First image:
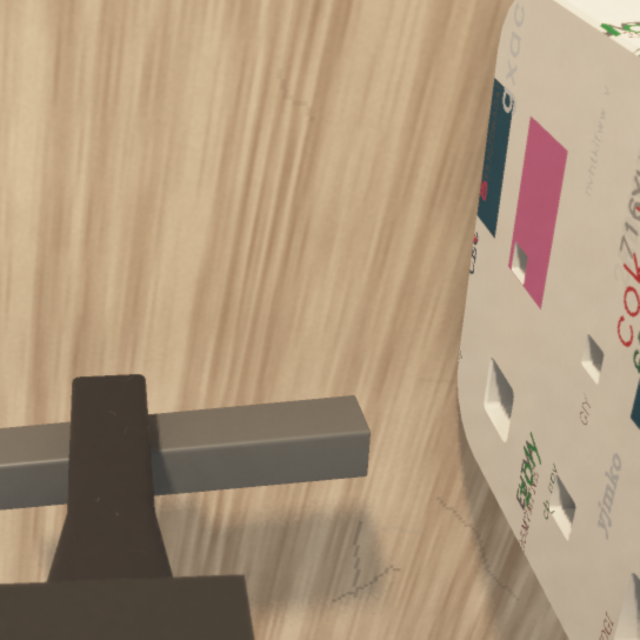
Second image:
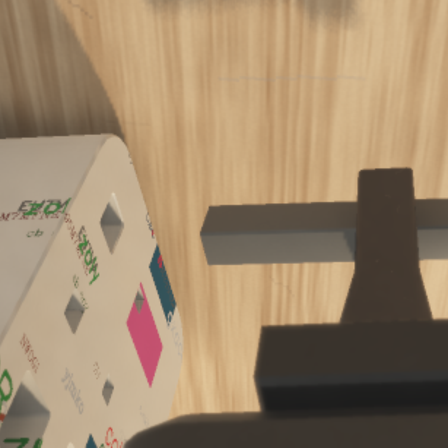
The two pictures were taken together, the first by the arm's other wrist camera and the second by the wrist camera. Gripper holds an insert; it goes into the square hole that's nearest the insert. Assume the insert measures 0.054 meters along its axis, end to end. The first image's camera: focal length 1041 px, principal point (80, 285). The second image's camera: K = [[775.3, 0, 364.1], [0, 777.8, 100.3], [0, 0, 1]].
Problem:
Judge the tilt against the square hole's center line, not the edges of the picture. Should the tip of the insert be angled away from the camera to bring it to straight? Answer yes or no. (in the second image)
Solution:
no
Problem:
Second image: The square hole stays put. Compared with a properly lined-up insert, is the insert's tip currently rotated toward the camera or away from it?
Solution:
The tip is rotated 2° away from the camera.
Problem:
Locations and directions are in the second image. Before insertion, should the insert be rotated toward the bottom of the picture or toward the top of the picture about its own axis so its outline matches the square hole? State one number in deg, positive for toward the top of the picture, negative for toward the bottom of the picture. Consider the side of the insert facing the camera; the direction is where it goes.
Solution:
-2
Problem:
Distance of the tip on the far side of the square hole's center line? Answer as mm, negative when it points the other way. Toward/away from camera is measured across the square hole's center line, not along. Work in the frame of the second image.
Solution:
-4
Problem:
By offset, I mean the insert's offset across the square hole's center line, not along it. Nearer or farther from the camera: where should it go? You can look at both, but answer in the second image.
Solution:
farther
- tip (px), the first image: (361, 435)
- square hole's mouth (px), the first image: (498, 399)
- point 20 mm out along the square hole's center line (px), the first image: (348, 409)
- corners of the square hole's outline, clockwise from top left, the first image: (491, 357), (513, 393), (505, 442), (484, 405)
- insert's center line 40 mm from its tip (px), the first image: (57, 463)
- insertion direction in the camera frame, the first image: [1.00, -0.07, -0.03]
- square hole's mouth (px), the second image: (112, 223)
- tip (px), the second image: (208, 235)
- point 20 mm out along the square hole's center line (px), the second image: (217, 219)
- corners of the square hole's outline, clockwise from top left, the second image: (113, 192), (124, 224), (111, 254), (100, 222)
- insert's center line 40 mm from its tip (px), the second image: (430, 229)
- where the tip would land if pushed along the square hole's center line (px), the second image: (103, 239)
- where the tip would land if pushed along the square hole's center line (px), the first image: (510, 425)
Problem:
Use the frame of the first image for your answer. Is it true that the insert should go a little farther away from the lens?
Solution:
Yes
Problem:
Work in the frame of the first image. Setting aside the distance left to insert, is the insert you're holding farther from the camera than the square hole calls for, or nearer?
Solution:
Nearer
